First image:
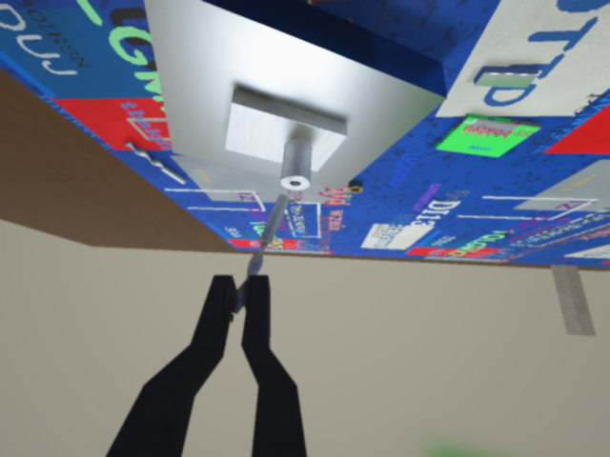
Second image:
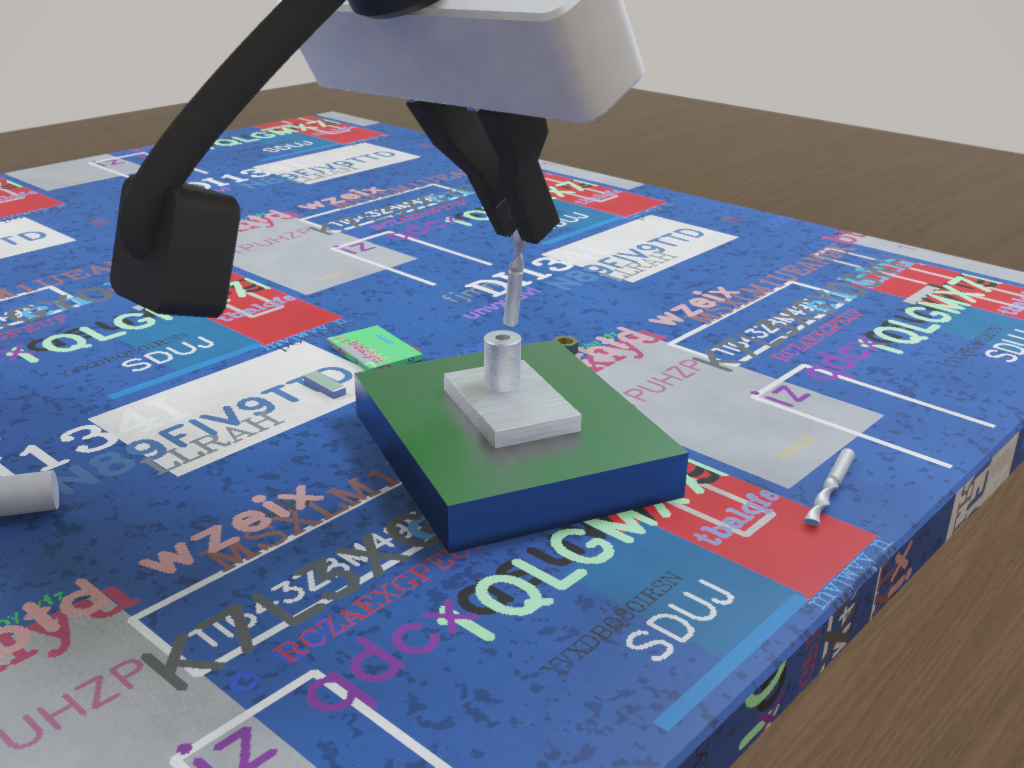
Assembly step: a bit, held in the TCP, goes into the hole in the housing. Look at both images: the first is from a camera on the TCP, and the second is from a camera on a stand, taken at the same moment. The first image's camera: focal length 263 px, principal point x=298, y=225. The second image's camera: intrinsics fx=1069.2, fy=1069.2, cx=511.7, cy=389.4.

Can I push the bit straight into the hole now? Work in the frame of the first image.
No. Swing the bit's back end 15° right and 7° away from the camera, pivoting on its leading end. Shift the bit 5.3 mm right. Then push it straight in.
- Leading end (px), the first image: x=284, y=197
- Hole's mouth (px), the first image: x=295, y=183
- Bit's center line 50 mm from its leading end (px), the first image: x=247, y=283
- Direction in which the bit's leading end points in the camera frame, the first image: [0.32, -0.84, 0.43]
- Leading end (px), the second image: x=510, y=322
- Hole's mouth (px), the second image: x=502, y=337
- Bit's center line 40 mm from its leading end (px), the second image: x=518, y=247
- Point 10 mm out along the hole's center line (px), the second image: x=502, y=316
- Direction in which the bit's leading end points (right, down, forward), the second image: [-0.08, 0.73, 0.68]
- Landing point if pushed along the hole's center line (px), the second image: x=510, y=341
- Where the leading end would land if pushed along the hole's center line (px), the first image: x=285, y=182
